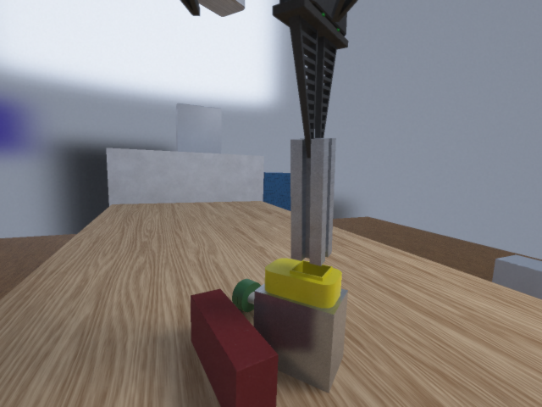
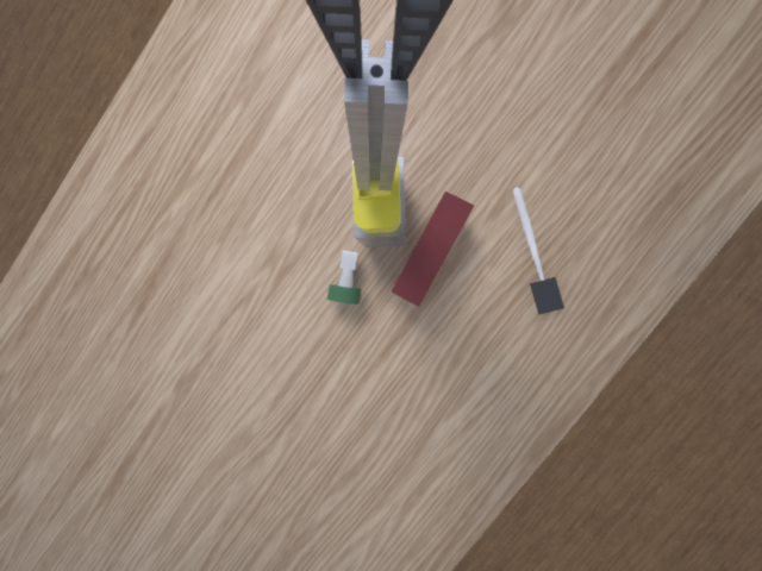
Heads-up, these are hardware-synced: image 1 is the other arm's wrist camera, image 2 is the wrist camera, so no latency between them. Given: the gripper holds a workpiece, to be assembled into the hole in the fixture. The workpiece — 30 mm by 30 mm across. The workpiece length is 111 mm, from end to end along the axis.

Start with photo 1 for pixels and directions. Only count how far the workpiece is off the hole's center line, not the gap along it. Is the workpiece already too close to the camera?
Yes

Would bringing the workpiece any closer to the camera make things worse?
Yes

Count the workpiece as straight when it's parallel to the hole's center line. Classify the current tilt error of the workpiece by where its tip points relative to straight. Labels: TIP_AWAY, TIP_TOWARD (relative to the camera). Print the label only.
TIP_AWAY

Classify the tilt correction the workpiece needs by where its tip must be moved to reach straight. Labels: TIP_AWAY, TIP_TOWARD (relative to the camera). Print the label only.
TIP_TOWARD

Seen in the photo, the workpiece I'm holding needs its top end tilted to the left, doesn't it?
No

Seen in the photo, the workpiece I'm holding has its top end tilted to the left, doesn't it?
Yes
